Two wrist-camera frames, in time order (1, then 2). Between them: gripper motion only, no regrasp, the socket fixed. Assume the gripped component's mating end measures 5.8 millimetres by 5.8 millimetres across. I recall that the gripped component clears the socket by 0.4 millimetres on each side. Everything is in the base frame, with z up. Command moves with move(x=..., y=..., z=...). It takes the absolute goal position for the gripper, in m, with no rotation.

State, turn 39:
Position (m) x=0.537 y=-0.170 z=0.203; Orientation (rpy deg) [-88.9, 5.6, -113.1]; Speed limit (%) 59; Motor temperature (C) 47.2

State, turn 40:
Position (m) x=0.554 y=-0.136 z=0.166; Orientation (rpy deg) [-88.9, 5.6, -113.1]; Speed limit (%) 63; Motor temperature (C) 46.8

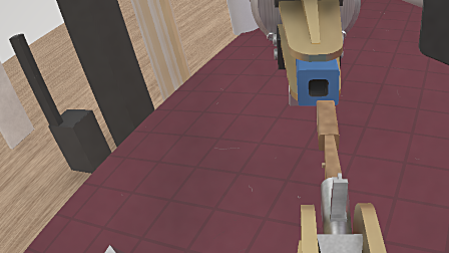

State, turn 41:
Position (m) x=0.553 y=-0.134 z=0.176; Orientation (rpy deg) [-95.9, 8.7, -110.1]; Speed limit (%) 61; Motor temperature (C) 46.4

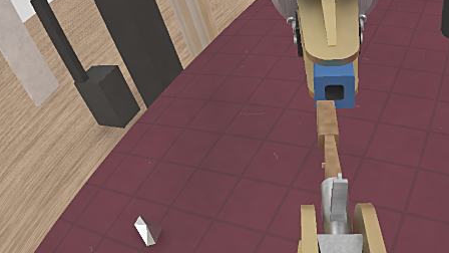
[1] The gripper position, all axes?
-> x=0.553 y=-0.134 z=0.176

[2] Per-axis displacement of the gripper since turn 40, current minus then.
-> x=-0.001 y=0.002 z=0.010
